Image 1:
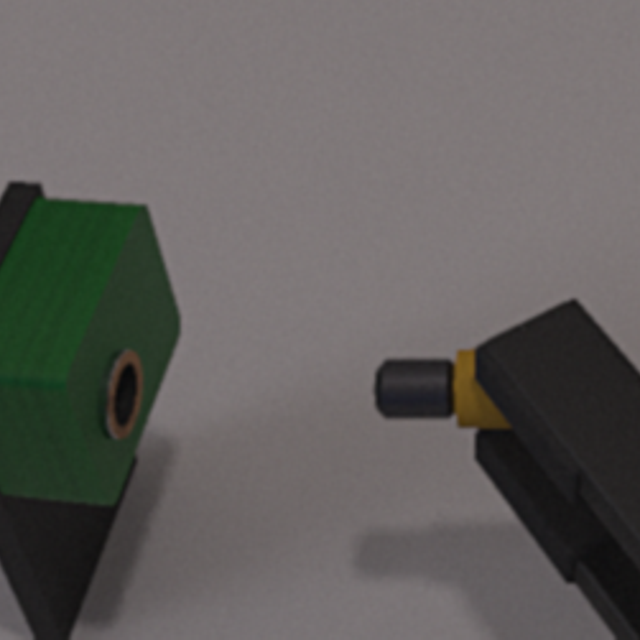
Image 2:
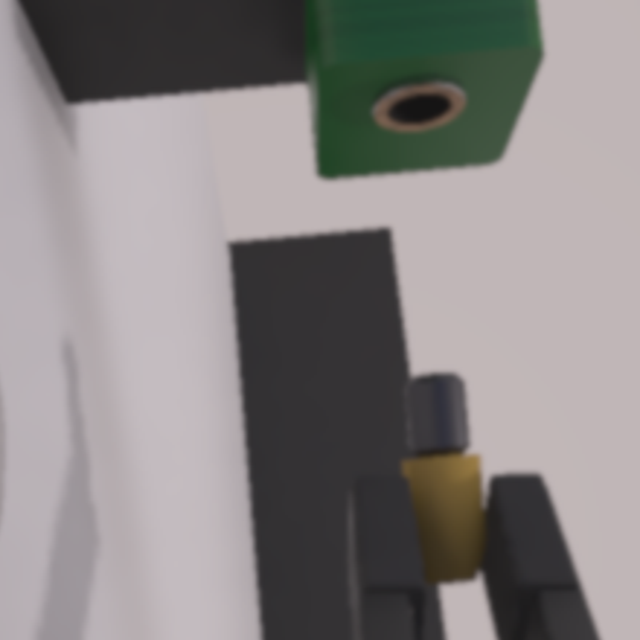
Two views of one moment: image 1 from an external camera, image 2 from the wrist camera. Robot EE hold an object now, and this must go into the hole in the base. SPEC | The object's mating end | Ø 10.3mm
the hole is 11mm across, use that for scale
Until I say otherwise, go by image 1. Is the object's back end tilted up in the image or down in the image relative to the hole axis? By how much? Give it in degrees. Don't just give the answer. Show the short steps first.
Tip at (377, 389)
10 mm back along its center line: (435, 388)
If it were straight, that would be at (434, 394)
The difference has a component of 5.7 px up in the image
At about 6.0 px/mm, that's 5.7 / 6.0 = 1.0 mm
Its back end leans asin(1.0 / 10) = 6° that way, so its tip points down in the image
Answer: Up, 6°

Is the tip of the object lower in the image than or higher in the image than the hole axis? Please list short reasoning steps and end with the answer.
Tip at (377, 389), hole at (125, 394)
Gap along the axis ≈ 43.0 mm
Pushed straight in, it lands at (140, 368)
Its miss has a component of 27.4 px up in the image
Scale that way ≈ 5.89 px/mm
Offset = 27.4 / 5.89 = 4.7 mm
Answer: Higher

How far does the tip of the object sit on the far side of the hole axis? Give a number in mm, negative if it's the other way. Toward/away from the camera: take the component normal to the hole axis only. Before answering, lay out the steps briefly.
Image 1: tip at (377, 389), hole at (125, 394)
Image 2: tip at (433, 375), hole at (419, 109)
Let g be the gap along the axis, d the offset away from image 1's camera, and s the offset downward in image 1
s ≈ -4.7 mm
In image 1 it looks 41.9 mm out along the axis: 0.93 g + 0.36 d = 41.9
In image 2 it looks -2.4 mm across the axis (right is positive): -0.88 d - 0.47 s = -2.4
Solving: g = 43.0 mm, d = 5.2 mm
Answer: +5.2

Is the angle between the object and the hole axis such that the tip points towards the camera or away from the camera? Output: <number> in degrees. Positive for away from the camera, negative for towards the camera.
-4
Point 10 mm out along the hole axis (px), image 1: (180, 399)
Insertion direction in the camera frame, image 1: [-0.98, -0.05, 0.19]
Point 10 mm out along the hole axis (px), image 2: (426, 167)
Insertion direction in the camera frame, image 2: [-0.10, -0.99, 0.07]
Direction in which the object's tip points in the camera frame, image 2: [-0.09, -0.99, -0.05]
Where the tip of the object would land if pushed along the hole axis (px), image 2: (407, 129)

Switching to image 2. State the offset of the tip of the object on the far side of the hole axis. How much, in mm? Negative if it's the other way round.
+6.6
